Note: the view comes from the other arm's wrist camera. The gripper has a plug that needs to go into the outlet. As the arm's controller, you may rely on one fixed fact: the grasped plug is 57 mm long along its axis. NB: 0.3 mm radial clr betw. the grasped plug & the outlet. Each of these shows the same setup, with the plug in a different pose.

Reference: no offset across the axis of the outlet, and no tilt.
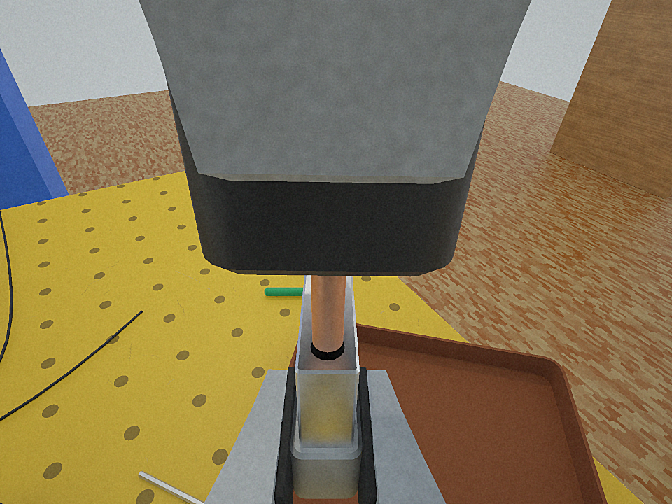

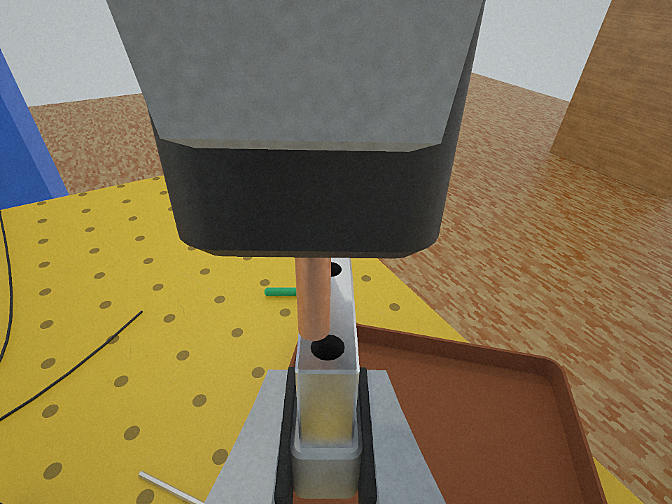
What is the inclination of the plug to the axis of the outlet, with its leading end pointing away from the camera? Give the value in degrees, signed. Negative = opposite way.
0

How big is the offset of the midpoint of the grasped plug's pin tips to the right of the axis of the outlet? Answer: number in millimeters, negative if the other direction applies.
-1.9
